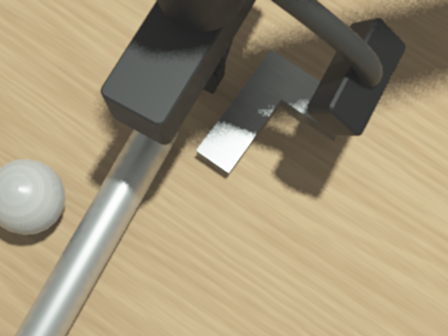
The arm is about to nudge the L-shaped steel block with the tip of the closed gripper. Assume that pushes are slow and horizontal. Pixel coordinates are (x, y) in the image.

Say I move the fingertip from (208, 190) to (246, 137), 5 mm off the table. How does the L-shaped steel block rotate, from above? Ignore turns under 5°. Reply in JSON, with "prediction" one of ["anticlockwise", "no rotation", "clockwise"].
{"prediction": "no rotation"}
